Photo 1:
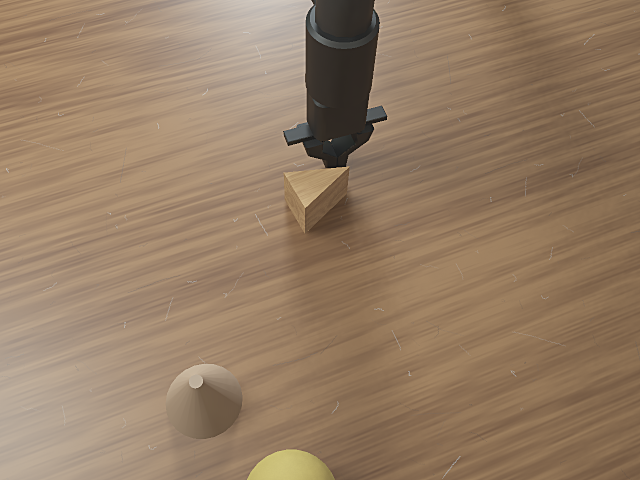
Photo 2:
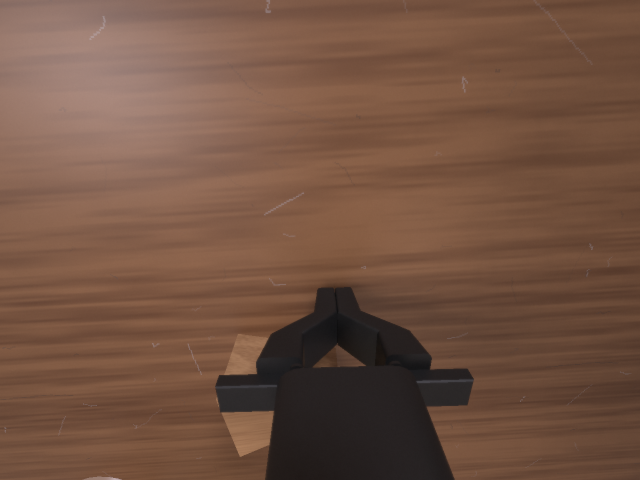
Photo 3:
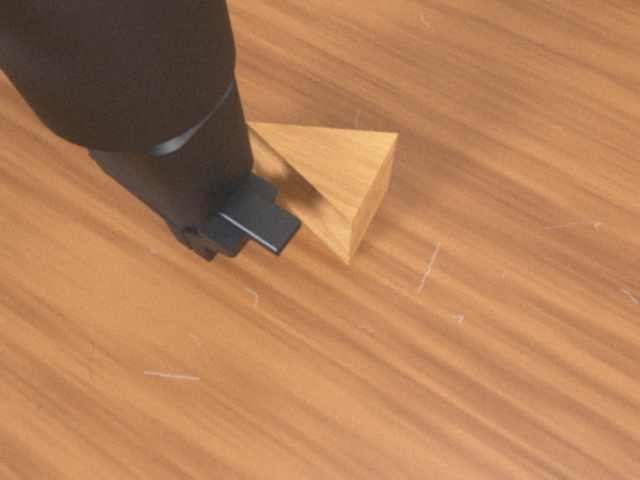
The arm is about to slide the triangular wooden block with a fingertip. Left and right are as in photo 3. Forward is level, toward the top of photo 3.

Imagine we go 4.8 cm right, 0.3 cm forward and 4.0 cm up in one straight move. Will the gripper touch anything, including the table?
Yes
